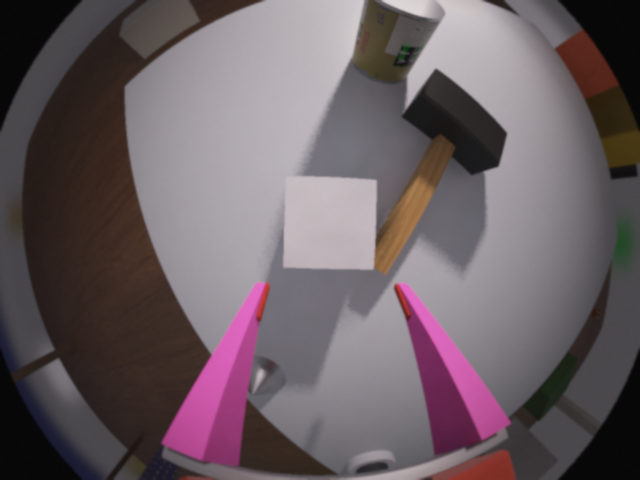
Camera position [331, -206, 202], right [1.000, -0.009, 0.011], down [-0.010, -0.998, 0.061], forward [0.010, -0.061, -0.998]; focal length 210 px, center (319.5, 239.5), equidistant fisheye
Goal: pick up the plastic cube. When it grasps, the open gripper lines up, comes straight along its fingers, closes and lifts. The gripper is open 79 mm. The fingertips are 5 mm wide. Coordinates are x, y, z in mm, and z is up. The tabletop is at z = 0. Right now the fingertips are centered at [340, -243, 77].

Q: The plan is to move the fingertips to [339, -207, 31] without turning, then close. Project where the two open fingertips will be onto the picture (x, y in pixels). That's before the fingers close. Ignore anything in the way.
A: [279, 227] and [374, 229]

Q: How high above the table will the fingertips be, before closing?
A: 31 mm

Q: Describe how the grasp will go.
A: It's held firmly, and lifts cleanly.

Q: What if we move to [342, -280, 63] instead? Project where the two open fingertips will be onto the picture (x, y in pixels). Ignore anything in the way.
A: [280, 328] and [386, 327]

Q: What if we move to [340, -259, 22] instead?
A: [284, 286] and [372, 286]

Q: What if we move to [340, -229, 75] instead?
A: [269, 263] and [394, 264]
